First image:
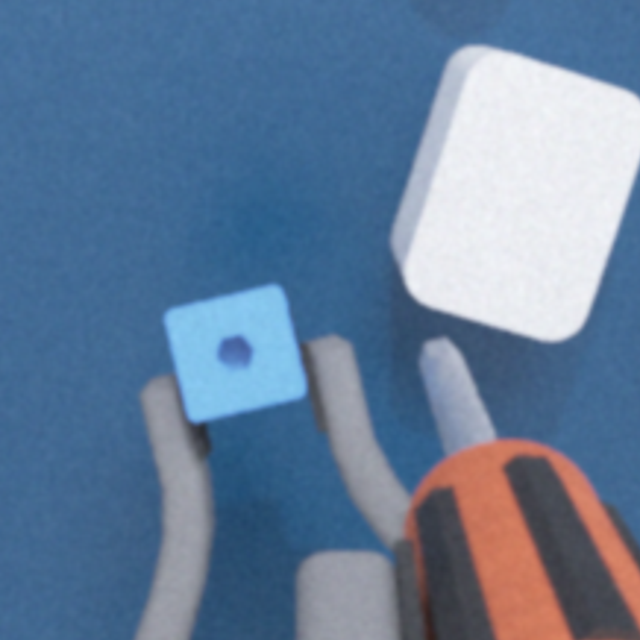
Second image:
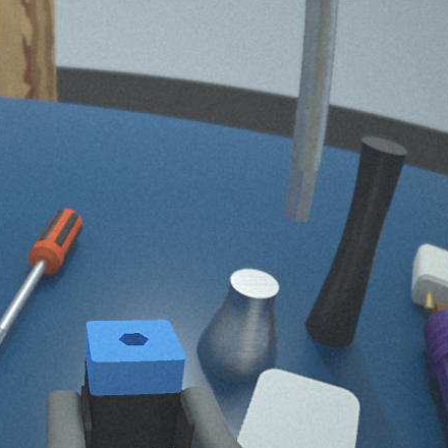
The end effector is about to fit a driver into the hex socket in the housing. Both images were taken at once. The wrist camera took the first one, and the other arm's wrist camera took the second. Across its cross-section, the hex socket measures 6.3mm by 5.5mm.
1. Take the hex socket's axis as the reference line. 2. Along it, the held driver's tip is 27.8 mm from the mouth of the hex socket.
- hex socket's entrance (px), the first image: (234, 353)
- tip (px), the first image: (438, 357)
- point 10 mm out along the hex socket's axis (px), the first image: (230, 354)
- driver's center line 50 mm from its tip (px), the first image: (479, 469)
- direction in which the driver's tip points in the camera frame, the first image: [0.00, -0.06, 1.00]
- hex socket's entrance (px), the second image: (133, 339)
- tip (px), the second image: (295, 216)
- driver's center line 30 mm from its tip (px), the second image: (318, 54)
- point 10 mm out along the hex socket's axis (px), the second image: (136, 294)
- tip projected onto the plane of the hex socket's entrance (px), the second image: (274, 349)
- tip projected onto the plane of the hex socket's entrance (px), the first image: (426, 353)
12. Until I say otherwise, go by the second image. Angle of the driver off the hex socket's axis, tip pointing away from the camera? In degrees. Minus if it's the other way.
11.9
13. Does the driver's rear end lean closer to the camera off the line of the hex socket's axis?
yes
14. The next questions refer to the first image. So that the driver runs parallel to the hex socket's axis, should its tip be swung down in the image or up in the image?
down
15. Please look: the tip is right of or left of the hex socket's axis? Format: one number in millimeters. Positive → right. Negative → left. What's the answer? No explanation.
29.4
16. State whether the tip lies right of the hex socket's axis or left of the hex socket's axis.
right
